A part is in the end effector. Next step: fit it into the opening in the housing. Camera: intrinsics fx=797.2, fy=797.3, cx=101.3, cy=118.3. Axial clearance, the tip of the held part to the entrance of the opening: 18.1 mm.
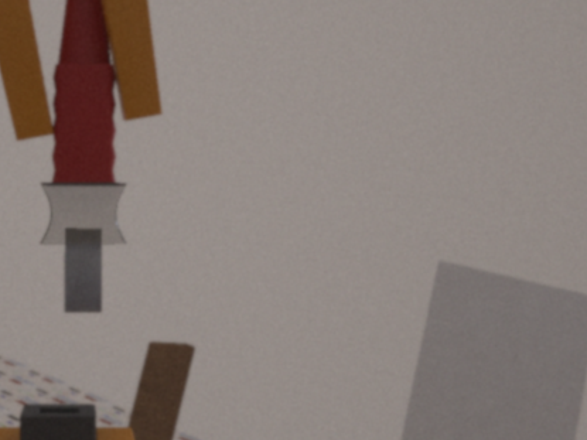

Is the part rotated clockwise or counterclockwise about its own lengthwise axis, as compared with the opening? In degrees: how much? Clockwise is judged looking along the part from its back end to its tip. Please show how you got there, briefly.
Across its tip, its midline runs from [64, 311] to [101, 311]
Matched to the opening, that would run from [64, 311] to [101, 311]
So it's rolled about 0°
=> 0°
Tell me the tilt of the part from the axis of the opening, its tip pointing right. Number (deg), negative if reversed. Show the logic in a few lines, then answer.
Tip at [82, 311]
50 mm back along its center line: [84, 56]
If it were straight, that would be at [85, 56]
The difference has a component of 0.8 px left
At about 4.98 px/mm, that's 0.8 / 4.98 = 0.2 mm
Its back end leans asin(0.2 / 50) = 0° that way
=> 0
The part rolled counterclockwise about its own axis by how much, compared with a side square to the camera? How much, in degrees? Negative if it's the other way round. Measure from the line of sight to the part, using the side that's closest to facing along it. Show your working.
Across its tip, its midline runs from [64, 311] to [101, 311]
Square to the camera, that would run from [64, 311] to [101, 311]
So it's rolled about 0°
=> 0
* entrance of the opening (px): [58, 410]
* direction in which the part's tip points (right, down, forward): [0.00, 0.99, -0.14]
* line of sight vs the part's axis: 85°
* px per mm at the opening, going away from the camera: 1.1
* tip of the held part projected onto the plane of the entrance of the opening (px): [82, 410]
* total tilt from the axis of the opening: 0°
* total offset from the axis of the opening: 4.3 mm
